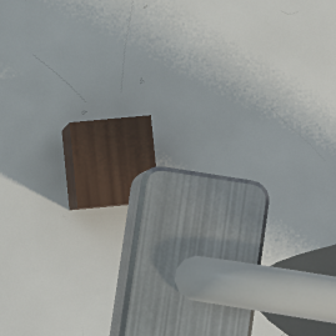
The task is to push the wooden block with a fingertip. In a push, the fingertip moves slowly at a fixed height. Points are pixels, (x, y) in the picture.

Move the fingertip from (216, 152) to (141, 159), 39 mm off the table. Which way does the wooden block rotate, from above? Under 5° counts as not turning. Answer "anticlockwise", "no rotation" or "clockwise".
no rotation
